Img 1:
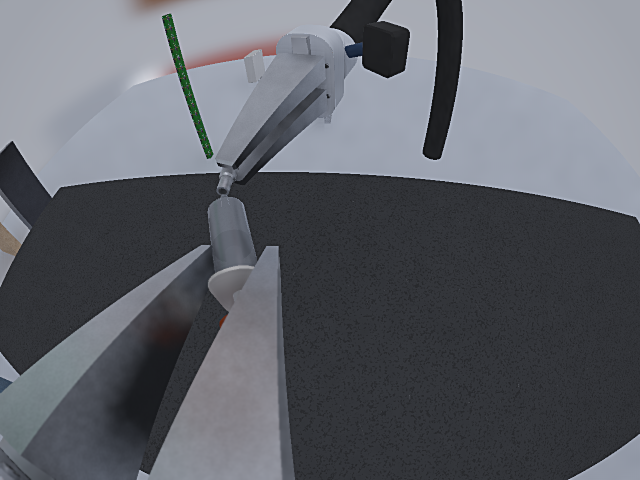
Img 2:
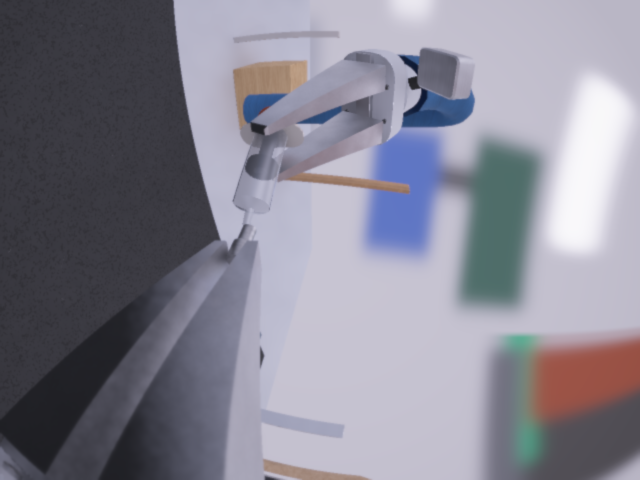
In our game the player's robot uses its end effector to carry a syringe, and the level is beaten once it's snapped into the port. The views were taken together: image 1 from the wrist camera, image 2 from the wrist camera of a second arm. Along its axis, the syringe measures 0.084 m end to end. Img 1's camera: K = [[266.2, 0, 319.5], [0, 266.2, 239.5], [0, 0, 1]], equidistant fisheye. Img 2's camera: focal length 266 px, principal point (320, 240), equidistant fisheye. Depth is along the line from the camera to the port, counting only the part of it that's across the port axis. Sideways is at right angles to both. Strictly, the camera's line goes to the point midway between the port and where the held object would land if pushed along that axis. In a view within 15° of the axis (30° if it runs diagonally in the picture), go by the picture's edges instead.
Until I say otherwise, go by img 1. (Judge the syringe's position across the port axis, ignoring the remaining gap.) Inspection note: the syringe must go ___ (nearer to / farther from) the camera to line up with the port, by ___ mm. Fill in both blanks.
Nearer to, 2.0 mm

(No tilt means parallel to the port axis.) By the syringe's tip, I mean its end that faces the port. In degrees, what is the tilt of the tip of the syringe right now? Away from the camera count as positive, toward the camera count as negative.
+11°

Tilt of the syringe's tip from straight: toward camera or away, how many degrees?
Away, 11°

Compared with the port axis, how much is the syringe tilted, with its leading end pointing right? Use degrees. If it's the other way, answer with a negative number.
-17
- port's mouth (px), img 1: (222, 191)
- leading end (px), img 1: (223, 196)
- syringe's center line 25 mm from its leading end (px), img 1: (228, 225)
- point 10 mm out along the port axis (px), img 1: (218, 203)
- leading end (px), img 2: (246, 225)
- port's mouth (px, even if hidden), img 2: (249, 229)
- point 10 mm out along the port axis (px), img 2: (254, 217)
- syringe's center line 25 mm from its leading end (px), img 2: (255, 187)
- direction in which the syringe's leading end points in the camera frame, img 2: [-0.12, 0.93, -0.36]
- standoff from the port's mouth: 2.3 mm
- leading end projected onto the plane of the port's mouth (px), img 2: (244, 228)
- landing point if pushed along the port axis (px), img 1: (224, 194)
